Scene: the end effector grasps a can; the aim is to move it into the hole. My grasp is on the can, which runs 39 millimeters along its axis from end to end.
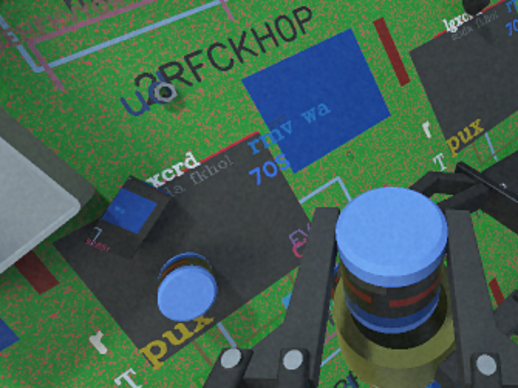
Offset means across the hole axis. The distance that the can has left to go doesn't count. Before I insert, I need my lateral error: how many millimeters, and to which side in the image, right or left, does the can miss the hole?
2.7 mm, left

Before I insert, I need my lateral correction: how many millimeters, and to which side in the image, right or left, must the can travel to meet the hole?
2.7 mm, right
